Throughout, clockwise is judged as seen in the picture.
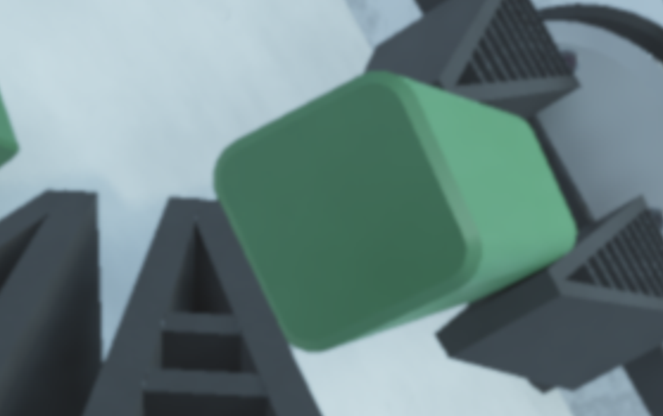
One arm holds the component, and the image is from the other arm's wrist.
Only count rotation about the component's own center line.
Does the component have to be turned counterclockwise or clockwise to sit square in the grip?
Counterclockwise
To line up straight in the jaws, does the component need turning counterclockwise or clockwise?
Counterclockwise
